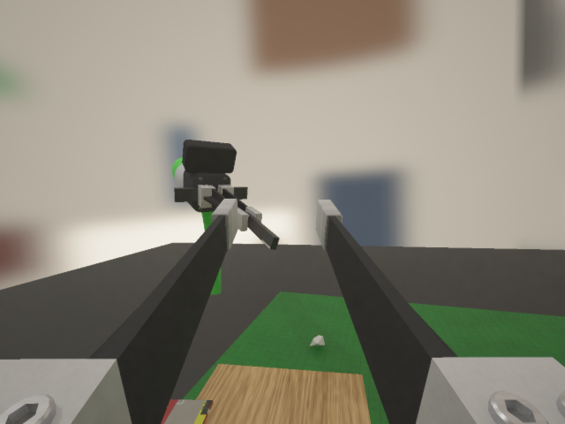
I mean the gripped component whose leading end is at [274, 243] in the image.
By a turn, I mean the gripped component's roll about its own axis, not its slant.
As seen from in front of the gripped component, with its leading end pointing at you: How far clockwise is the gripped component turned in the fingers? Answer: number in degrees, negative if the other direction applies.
15
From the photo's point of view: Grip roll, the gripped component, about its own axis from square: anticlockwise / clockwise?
clockwise
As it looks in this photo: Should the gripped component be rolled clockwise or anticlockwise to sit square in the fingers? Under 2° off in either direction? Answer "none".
anticlockwise
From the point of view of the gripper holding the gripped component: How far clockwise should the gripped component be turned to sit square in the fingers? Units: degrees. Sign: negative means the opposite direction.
15
